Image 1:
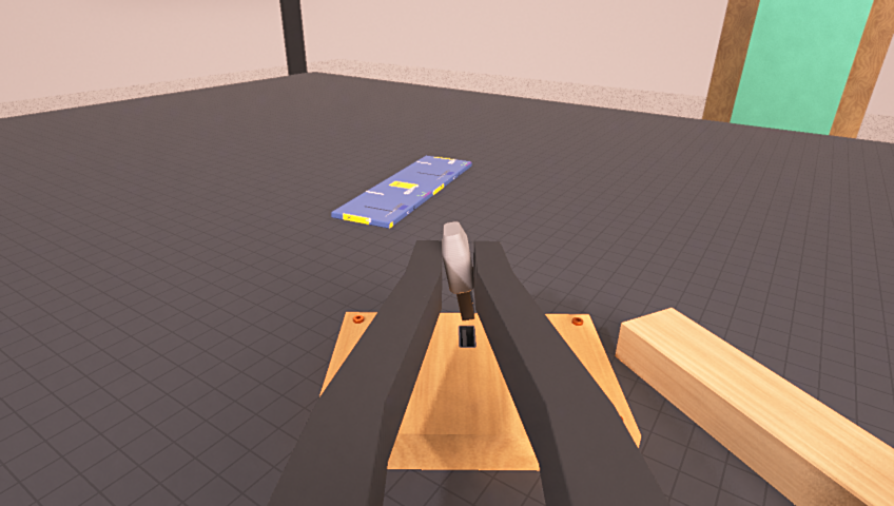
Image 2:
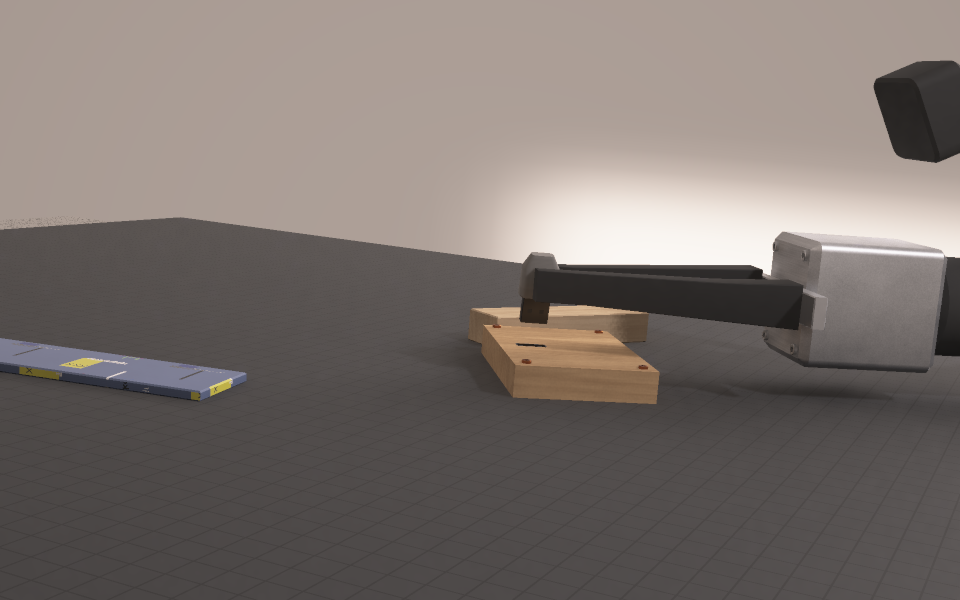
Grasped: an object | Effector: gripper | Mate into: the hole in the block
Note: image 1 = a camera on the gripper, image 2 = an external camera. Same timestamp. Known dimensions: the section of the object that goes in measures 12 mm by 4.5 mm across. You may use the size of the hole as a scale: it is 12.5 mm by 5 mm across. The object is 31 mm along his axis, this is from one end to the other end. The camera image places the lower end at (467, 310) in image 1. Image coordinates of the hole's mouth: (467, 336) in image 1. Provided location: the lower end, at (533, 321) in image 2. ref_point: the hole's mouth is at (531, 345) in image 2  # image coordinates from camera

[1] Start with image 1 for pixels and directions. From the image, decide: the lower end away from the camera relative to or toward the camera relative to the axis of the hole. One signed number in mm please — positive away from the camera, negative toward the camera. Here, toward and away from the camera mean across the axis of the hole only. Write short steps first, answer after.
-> Image 1: lower end at (467, 310), hole at (467, 336)
Image 2: lower end at (533, 321), hole at (531, 345)
Let g be the gap along the axis, d the offset away from image 1's camera, and s the offset to the right in image 1
s ≈ 0.0 mm
In image 1 it looks 8.6 mm out along the axis: 0.82 g + 0.58 d = 8.6
In image 2 it looks 0.0 mm across the axis (right is positive): -0.99 d - 0.14 s = 0.0
Solving: g = 10.5 mm, d = 0.0 mm
Answer: 0.0
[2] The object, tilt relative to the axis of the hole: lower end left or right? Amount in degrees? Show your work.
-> Lower end at (467, 310)
30 mm back along its center line: (452, 232)
If it were straight, that would be at (470, 230)
The difference has a component of 18.2 px left
At about 3.16 px/mm, that's 18.2 / 3.16 = 5.8 mm
Its top leans asin(5.8 / 30) = 11° that way, so its lower end points right
Answer: Right, 11°
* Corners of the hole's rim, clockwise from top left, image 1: (459, 326), (473, 326), (474, 347), (460, 346)
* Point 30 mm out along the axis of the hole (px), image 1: (469, 260)
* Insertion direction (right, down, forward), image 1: [-0.01, 0.89, 0.45]
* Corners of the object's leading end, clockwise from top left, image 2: (518, 318), (545, 320), (547, 324), (520, 322)
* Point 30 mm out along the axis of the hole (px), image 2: (536, 278)
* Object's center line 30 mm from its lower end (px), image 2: (542, 257)
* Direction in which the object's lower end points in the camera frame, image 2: [-0.12, 0.94, 0.33]
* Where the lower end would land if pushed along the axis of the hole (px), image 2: (531, 345)
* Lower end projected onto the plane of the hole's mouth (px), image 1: (467, 336)
